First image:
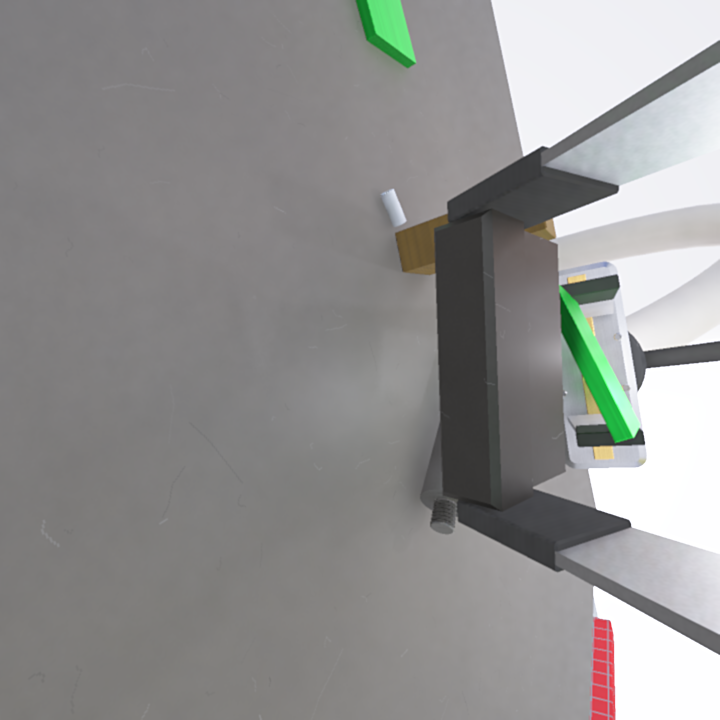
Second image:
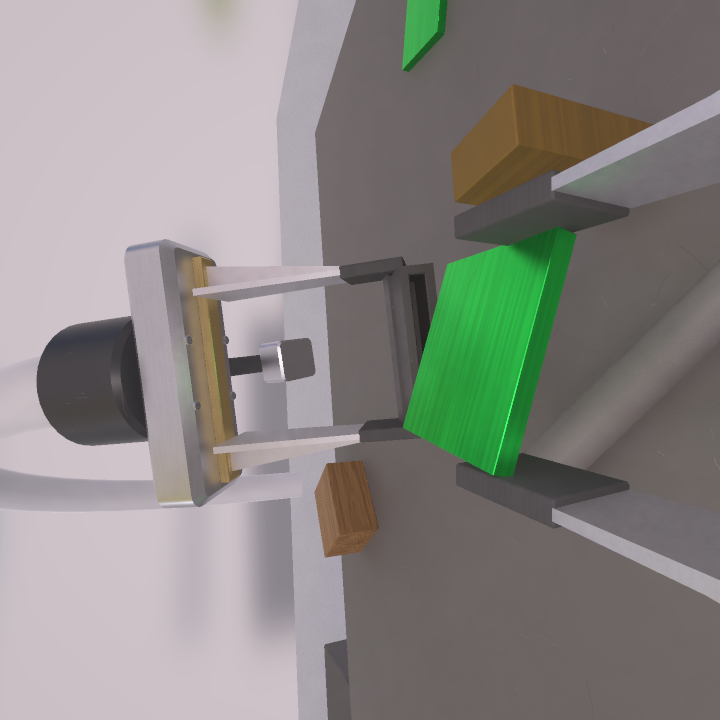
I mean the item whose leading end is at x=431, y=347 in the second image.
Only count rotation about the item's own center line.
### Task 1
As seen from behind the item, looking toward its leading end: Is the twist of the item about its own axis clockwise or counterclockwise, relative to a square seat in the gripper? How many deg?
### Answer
Clockwise, 16 deg
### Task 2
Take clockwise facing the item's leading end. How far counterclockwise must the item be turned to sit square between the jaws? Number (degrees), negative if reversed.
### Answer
-16
